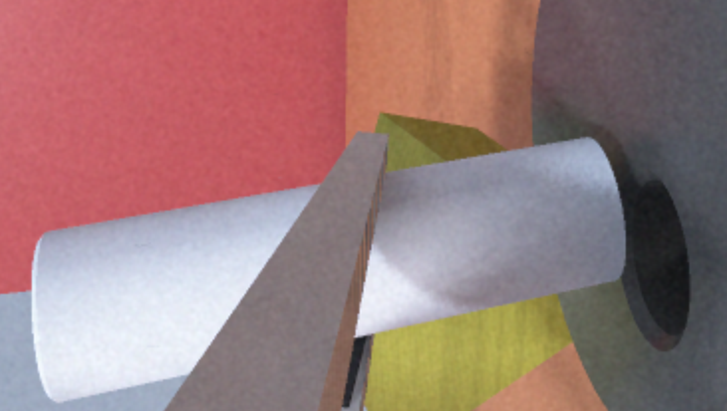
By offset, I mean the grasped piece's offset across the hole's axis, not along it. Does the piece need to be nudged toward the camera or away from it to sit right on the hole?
Toward it

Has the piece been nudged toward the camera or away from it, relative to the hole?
Away from it

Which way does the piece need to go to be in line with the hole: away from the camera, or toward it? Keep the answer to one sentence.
It needs to go toward the camera.

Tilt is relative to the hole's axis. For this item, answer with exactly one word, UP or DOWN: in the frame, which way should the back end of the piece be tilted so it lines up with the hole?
UP

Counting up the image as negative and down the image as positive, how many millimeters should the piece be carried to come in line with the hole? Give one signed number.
+8.5 mm

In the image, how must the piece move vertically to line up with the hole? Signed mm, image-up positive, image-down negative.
-8.5 mm

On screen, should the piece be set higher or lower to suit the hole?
lower

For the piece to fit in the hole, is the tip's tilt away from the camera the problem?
No

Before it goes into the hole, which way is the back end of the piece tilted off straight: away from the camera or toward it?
The back end is tilted 3° away from the camera.
